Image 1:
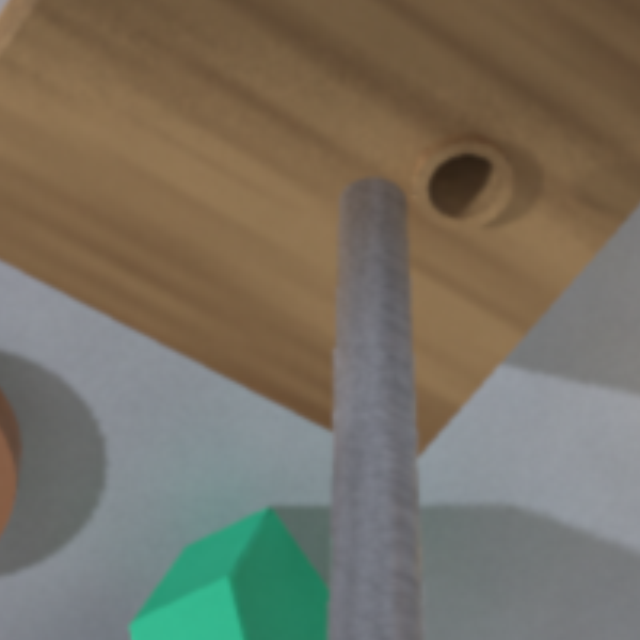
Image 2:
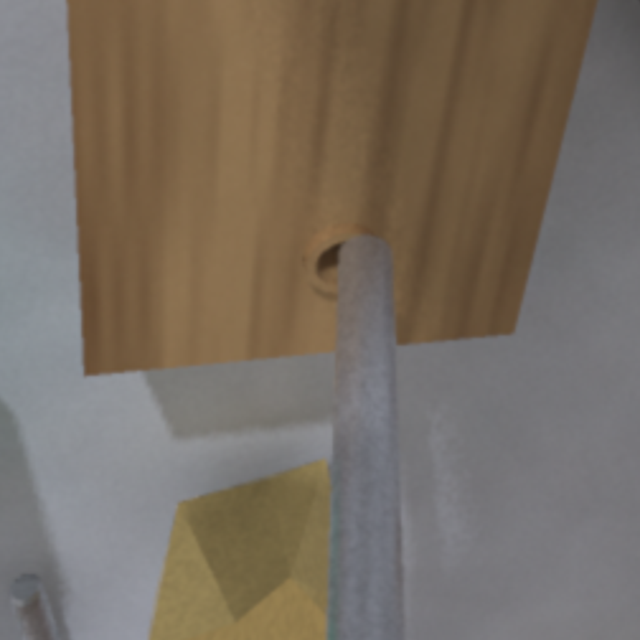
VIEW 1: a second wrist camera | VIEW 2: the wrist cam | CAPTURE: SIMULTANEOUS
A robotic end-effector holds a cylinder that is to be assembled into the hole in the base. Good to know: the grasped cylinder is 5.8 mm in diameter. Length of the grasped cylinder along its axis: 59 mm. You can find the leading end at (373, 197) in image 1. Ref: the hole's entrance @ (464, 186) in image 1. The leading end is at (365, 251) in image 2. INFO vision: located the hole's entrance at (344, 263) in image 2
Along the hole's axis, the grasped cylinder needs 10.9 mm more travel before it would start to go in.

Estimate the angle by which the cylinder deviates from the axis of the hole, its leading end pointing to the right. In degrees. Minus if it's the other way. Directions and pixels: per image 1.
+9
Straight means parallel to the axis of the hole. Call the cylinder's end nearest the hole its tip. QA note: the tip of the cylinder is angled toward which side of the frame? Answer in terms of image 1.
Right
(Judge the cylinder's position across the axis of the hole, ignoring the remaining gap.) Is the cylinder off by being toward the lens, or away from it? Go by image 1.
Toward the lens, 9 mm.
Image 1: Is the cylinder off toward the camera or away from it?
toward
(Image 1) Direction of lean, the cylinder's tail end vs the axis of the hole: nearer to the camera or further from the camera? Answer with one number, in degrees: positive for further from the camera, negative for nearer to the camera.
+9
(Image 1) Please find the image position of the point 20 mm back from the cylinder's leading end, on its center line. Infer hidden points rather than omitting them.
(374, 391)
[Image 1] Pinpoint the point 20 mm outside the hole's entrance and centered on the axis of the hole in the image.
(511, 316)
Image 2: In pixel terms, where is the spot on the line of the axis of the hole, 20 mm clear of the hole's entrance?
(382, 393)
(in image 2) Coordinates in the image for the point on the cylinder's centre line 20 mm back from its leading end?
(365, 404)
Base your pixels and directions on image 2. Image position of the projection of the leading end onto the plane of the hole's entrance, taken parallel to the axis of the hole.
(344, 187)
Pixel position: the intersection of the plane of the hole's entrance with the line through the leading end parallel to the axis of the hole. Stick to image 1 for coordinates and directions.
(358, 135)
